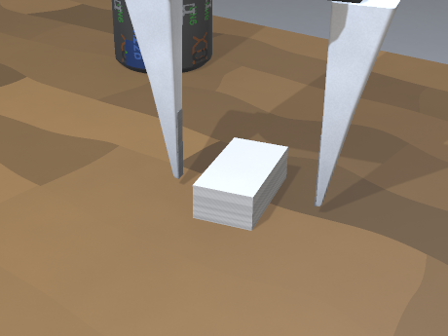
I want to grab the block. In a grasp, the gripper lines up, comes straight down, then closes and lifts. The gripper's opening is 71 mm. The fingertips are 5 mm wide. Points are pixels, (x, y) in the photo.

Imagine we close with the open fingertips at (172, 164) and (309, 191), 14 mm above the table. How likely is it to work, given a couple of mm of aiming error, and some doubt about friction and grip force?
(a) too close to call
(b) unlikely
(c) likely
c
